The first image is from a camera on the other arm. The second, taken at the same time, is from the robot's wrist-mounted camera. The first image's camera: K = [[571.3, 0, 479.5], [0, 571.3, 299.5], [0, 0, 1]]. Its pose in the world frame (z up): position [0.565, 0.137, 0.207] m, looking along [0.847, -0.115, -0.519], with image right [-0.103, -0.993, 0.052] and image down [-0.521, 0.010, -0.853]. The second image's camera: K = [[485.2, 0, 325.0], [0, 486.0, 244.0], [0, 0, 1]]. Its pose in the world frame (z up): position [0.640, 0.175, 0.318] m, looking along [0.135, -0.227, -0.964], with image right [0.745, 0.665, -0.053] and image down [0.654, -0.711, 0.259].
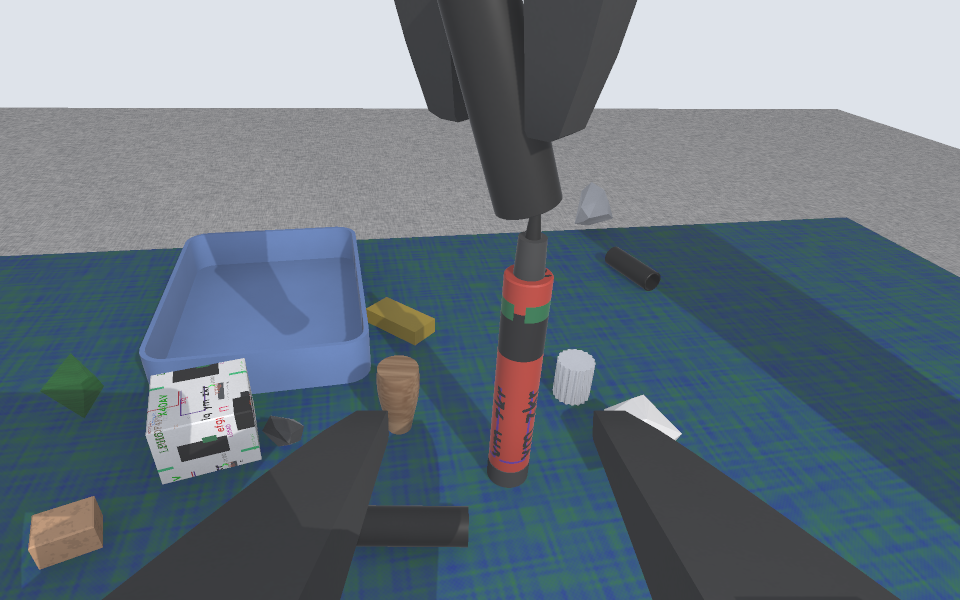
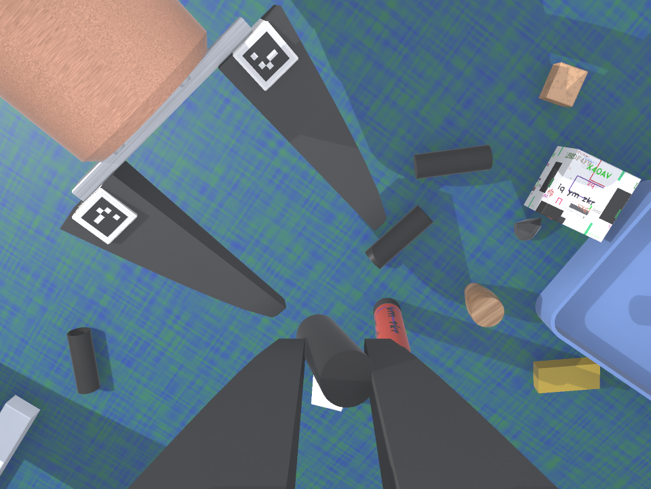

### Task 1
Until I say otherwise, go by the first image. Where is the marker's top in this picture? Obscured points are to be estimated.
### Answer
[535, 210]
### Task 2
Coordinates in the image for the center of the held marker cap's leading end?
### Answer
[528, 205]
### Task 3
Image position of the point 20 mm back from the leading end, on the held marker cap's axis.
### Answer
[507, 116]
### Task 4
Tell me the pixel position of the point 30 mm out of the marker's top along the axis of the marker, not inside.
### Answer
[545, 123]
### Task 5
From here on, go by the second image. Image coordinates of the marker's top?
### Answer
[407, 426]
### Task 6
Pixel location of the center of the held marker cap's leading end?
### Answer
[317, 335]
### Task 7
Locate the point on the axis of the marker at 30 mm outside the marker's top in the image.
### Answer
[416, 475]
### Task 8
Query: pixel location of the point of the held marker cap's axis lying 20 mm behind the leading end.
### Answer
[329, 351]
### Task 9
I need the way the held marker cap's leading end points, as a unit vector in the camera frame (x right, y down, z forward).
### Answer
[-0.20, -0.07, 0.98]
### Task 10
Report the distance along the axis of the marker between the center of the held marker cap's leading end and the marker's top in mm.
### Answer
28.4 mm
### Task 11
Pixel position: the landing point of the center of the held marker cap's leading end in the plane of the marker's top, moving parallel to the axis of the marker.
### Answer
[322, 305]
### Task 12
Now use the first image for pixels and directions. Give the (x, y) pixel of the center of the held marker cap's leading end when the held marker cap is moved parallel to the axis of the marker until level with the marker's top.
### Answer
[517, 312]
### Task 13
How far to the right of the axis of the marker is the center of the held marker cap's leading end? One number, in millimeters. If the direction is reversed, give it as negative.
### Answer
-2.2
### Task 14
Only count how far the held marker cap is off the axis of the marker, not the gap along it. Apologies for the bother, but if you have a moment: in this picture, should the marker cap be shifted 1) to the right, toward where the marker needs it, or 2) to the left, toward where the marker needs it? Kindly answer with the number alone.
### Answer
1
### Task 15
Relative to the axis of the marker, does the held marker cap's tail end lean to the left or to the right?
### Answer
left
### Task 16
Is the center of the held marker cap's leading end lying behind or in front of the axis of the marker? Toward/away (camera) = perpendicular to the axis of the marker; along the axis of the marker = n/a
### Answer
in front
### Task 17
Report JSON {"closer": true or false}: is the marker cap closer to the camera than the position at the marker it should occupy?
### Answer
{"closer": true}
